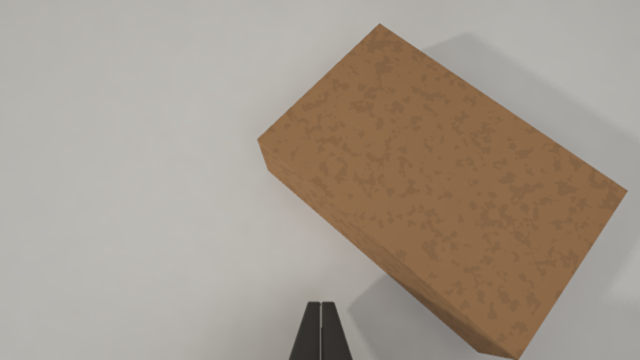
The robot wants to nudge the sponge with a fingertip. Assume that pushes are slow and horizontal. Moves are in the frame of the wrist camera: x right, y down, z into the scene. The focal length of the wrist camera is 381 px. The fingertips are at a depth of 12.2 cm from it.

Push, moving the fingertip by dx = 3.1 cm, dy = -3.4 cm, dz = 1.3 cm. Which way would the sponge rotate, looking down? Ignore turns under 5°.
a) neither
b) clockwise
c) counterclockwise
a
